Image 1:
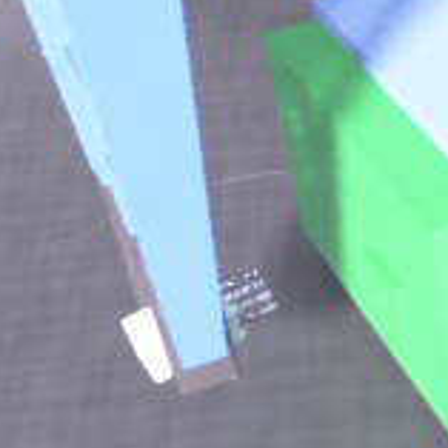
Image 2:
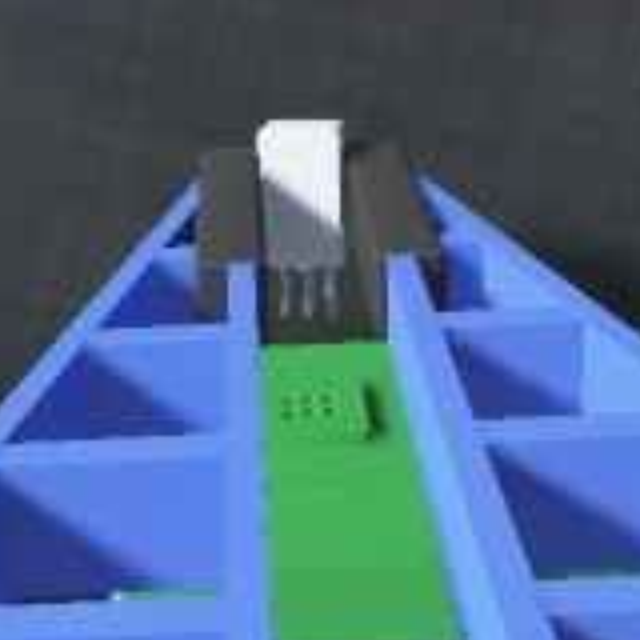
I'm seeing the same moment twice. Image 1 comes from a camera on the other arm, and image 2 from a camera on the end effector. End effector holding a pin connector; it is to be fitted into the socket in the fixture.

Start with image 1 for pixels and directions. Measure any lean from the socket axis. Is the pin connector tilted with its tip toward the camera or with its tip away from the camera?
It's tilted 7° with its tip toward the camera.
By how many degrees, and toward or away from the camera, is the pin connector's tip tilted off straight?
7 degrees, toward the camera.
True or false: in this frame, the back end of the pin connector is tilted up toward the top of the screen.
False
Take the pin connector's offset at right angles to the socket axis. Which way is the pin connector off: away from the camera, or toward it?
toward
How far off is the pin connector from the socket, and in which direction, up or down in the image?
7 mm up
